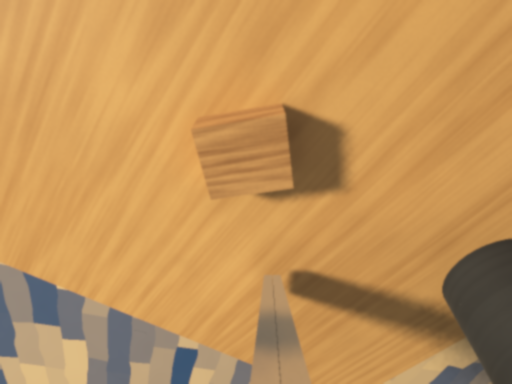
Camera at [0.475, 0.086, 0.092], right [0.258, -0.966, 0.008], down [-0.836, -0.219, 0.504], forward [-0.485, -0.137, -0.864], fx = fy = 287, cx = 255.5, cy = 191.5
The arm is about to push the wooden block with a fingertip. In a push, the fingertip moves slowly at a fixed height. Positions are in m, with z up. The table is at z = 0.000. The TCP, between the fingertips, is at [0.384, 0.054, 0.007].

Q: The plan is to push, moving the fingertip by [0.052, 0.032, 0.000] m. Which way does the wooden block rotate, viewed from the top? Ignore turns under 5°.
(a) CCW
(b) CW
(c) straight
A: b

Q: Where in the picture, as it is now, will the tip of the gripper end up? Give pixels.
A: [222, 159]

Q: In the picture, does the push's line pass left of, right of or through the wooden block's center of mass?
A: Left of it
